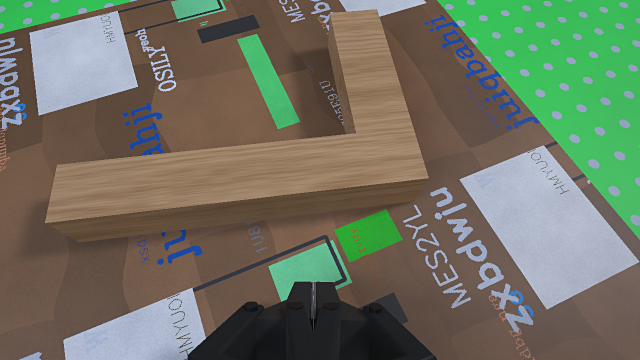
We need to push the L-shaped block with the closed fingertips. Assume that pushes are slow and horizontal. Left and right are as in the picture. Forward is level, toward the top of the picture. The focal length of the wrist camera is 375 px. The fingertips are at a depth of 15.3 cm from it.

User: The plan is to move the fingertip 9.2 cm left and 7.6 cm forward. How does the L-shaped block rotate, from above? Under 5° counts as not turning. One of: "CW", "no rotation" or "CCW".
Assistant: CW

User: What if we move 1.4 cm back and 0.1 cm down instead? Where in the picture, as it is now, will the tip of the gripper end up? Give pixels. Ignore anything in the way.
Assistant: (313, 341)

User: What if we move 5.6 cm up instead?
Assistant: (314, 271)
